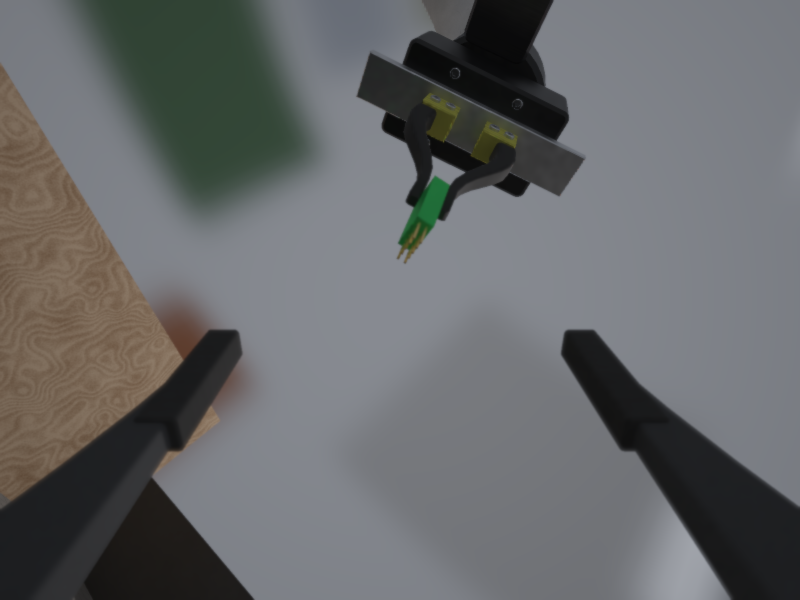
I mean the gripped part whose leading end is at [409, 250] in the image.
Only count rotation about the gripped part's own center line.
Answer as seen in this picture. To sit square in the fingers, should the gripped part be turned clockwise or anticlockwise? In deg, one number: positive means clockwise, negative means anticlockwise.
-9.3
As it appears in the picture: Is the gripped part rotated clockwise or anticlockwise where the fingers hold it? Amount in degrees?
9.3° clockwise
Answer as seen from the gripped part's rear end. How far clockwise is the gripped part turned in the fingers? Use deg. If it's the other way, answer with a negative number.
-9.3
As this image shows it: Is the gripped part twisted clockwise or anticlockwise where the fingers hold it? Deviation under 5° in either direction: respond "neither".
clockwise
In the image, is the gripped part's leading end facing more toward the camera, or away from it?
toward
